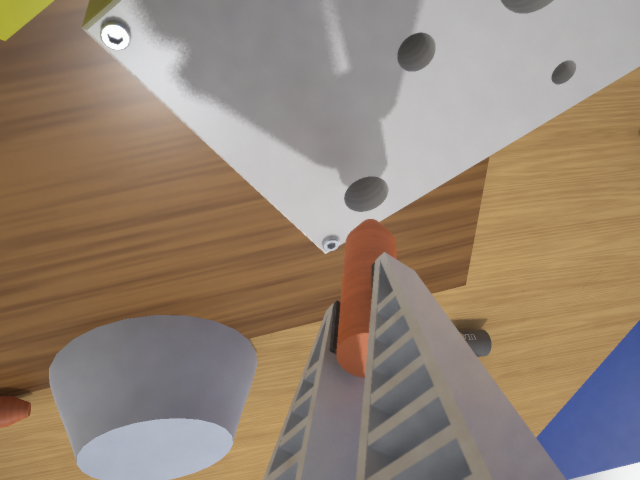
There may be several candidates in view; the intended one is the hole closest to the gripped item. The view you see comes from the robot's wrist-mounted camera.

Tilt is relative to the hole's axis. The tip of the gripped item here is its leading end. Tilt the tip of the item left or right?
Left

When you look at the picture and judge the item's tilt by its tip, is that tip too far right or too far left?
The tip is too far right.

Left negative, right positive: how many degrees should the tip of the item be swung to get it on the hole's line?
-12°

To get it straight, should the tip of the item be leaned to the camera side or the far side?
Lean it 16° to the camera side.

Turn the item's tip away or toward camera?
toward

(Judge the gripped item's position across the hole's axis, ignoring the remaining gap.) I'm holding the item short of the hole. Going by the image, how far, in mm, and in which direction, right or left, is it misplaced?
3 mm, left

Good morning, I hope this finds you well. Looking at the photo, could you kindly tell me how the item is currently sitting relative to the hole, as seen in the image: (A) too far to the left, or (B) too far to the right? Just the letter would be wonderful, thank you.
A

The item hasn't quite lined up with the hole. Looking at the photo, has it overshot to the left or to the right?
It has overshot to the left.
